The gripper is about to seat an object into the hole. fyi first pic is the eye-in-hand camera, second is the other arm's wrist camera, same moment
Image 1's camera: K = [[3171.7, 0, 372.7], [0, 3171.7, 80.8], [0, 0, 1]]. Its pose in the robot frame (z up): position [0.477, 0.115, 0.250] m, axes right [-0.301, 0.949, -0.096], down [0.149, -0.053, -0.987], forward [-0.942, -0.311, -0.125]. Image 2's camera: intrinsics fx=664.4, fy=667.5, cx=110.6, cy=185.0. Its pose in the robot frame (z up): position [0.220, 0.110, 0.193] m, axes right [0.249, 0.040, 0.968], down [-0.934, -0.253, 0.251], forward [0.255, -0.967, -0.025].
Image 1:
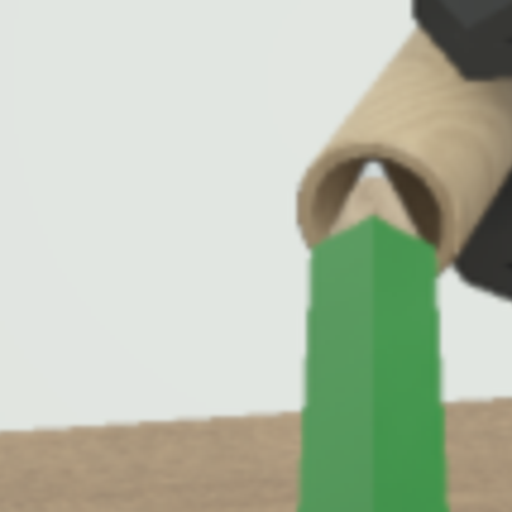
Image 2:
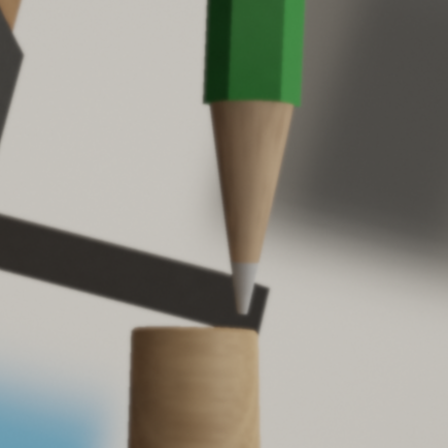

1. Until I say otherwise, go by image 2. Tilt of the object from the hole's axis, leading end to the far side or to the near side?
far side

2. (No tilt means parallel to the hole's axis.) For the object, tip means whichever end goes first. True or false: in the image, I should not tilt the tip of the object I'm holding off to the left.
True

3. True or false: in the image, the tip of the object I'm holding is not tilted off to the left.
False

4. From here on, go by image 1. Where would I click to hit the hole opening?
(377, 219)

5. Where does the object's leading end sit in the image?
(373, 168)

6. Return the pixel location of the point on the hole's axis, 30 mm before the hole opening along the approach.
(269, 374)

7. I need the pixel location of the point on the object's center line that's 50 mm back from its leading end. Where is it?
(373, 433)

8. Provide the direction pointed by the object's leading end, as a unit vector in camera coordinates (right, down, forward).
[0.00, -0.34, 0.94]

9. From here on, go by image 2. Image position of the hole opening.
(193, 329)

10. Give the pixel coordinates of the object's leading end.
(242, 313)

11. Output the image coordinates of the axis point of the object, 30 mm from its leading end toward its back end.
(253, 49)

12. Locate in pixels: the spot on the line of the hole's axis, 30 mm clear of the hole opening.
(195, 87)

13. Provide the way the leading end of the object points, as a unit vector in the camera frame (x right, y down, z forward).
[-0.04, 1.00, 0.02]

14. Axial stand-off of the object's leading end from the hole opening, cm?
0.20 cm

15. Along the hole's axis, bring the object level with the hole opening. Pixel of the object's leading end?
(242, 331)

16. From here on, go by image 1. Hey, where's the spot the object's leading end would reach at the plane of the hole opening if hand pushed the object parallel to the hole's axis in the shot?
(379, 159)
